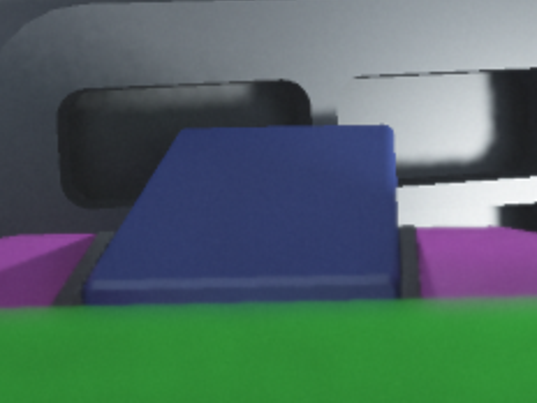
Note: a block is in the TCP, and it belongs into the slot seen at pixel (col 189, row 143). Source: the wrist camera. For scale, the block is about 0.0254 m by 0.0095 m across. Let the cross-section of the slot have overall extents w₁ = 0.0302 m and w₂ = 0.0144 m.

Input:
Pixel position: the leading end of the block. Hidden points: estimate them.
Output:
[287, 163]
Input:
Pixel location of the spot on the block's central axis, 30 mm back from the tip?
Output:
[258, 276]
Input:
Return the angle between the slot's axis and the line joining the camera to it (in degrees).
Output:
2°
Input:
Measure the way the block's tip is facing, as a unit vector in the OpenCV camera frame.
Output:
[-0.01, -0.31, 0.95]
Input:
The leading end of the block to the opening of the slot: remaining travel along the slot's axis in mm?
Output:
Hard to tell from nearly end-on: about 1 to 14 mm. A side view would help.
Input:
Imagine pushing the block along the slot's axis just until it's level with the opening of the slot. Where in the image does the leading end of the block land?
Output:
[283, 161]
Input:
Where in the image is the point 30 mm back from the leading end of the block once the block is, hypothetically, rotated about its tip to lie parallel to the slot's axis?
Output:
[329, 179]
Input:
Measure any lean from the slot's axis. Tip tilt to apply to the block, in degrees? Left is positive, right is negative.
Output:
+12°
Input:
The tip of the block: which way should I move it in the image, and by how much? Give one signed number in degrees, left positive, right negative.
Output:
12°
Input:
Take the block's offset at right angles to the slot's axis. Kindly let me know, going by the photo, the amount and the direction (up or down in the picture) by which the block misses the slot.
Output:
Down, 2.3 mm
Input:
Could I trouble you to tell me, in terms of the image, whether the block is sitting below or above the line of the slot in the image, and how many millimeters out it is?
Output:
Below, 2.3 mm
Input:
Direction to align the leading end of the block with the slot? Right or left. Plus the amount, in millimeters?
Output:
Left, 11.4 mm
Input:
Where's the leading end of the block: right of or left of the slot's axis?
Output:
Right
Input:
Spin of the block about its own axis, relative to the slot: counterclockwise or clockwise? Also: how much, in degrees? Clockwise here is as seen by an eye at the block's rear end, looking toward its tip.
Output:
0°
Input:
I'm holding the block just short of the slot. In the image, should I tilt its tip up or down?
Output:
Down
